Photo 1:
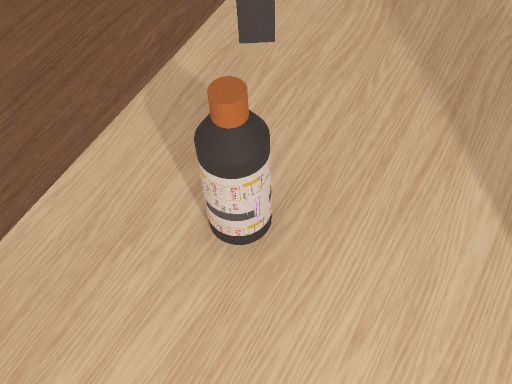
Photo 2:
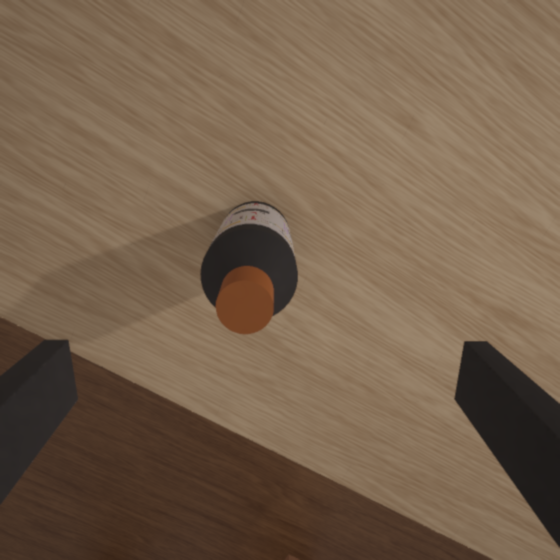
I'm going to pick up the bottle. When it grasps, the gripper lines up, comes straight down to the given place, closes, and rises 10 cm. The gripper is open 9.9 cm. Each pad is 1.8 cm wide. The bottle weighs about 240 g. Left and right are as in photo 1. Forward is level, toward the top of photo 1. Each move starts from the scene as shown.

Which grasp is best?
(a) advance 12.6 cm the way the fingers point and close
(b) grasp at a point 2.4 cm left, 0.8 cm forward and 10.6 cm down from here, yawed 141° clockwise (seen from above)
(b)

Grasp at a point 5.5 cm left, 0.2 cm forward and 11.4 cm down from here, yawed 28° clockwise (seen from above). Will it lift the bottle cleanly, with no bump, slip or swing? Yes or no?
No

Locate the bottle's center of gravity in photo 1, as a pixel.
(235, 173)

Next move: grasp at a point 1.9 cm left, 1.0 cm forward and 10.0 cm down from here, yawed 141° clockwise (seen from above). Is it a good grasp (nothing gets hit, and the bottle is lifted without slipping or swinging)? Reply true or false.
true

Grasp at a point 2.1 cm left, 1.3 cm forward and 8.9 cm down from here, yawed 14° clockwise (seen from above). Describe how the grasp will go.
The fingers miss it, and close on air.

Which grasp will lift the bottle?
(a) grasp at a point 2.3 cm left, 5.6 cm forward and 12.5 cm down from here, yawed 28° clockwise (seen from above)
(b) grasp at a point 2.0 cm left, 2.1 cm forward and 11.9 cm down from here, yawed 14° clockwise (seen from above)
(b)
